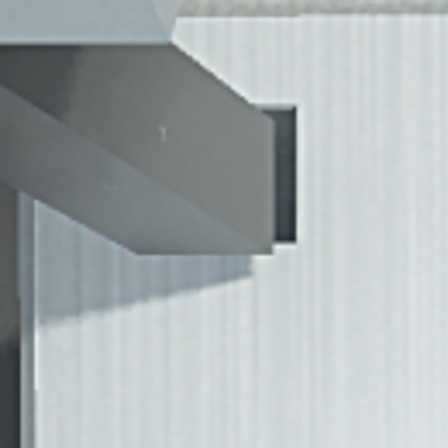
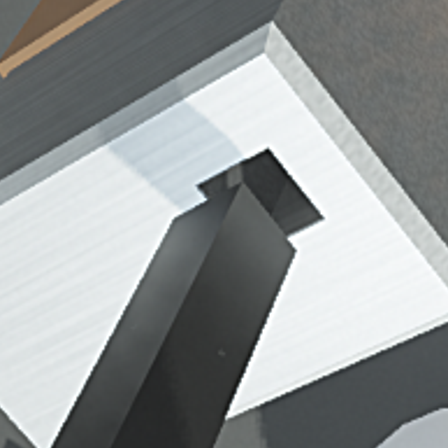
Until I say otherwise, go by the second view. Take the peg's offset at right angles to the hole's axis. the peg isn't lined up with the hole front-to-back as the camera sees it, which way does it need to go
forward, toward the camera

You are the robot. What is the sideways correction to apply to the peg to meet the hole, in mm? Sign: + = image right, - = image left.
+0.8 mm

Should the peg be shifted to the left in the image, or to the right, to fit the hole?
It should be shifted to the right.
